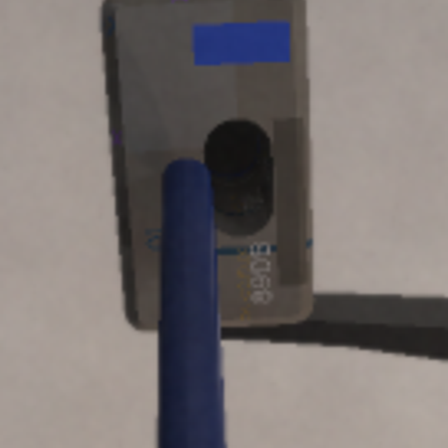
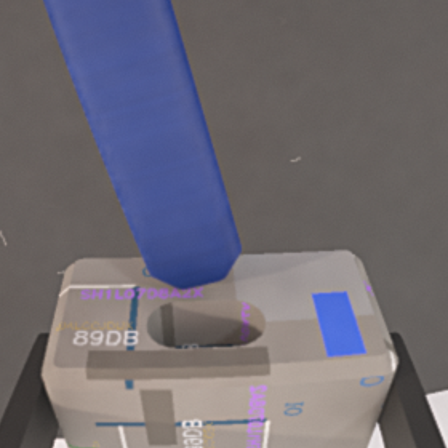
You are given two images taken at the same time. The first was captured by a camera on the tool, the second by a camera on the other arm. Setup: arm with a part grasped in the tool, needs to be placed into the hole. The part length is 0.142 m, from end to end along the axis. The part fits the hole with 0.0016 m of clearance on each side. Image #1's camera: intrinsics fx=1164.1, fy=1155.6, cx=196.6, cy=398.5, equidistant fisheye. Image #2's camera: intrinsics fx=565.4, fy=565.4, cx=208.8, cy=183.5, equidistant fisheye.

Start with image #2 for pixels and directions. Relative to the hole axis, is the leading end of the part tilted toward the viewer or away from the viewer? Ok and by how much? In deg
toward, 1°

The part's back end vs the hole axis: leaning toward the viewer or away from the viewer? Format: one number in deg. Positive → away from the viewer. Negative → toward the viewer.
1
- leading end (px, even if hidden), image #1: (188,190)
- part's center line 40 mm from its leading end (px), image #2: (119,39)
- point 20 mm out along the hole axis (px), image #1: (247,220)

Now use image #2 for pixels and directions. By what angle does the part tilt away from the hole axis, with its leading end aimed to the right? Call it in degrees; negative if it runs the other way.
14

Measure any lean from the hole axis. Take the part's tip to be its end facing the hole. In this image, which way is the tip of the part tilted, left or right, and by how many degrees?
Right, 14 degrees

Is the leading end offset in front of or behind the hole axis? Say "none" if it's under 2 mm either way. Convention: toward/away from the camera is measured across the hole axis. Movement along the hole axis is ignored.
behind
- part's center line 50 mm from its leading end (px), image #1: (192,418)

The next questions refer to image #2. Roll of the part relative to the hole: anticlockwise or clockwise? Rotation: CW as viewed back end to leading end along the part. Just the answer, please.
anticlockwise
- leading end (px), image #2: (201,277)
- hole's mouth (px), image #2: (206,323)
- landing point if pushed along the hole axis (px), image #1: (188,184)
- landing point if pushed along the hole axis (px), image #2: (201,290)
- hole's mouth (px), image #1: (239,178)
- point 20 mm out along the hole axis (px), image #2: (203,216)
